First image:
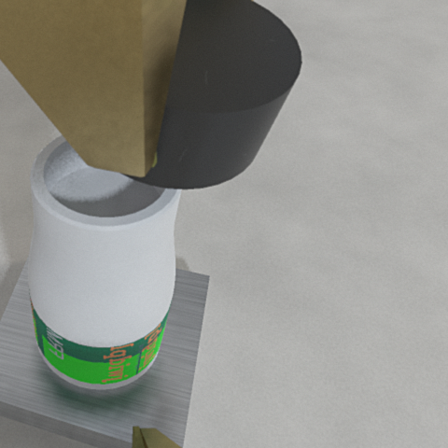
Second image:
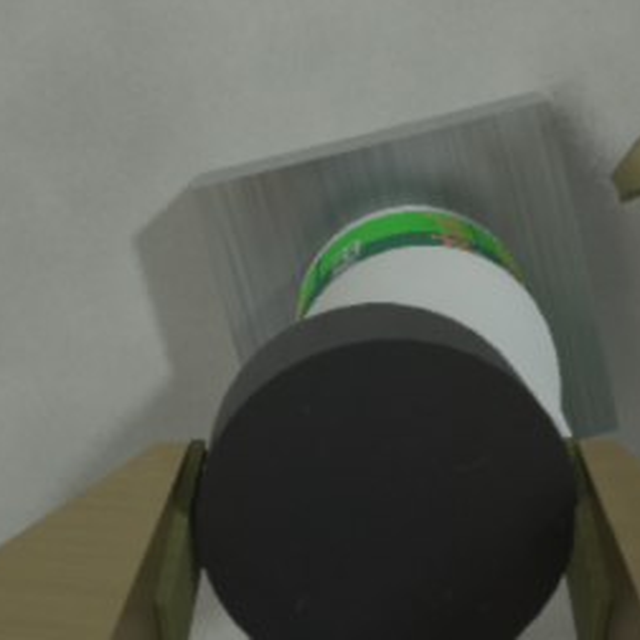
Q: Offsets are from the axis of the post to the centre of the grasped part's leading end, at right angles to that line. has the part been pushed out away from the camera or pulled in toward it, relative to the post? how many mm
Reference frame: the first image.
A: pushed out away from the camera, 4.7 mm
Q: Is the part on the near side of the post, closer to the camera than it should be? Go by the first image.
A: No
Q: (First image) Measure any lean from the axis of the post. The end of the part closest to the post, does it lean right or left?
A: It leans left.
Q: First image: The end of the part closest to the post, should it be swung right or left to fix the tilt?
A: It should be swung right.
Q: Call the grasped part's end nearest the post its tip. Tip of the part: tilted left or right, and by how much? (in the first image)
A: Left by 6°
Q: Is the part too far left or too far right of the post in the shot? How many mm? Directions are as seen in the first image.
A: Right, 11.8 mm
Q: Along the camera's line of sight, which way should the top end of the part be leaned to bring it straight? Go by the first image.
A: Away from the camera
